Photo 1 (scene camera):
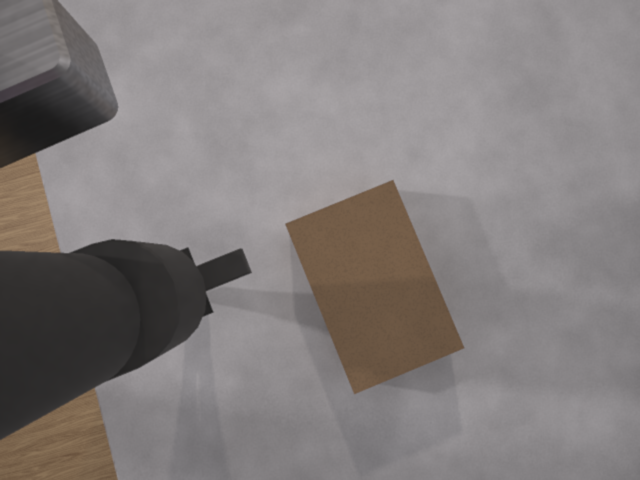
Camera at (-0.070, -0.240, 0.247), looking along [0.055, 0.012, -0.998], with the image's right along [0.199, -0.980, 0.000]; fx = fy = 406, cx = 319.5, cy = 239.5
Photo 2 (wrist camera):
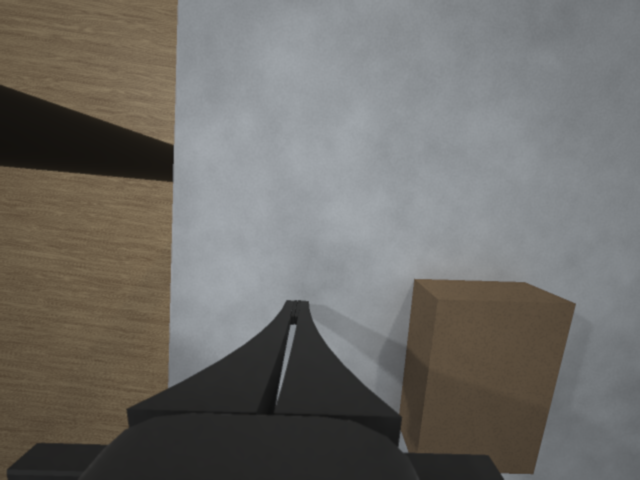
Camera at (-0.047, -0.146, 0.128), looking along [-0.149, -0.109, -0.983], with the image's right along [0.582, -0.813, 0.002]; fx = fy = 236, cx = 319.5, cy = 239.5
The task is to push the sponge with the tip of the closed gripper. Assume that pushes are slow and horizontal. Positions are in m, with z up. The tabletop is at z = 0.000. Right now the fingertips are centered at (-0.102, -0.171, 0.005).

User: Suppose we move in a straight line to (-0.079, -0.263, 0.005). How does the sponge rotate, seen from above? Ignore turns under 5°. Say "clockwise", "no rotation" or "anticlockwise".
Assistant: no rotation

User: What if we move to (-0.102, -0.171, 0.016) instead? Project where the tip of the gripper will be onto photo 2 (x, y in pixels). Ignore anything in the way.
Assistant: (295, 313)

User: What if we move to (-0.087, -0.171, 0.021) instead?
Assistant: (313, 293)
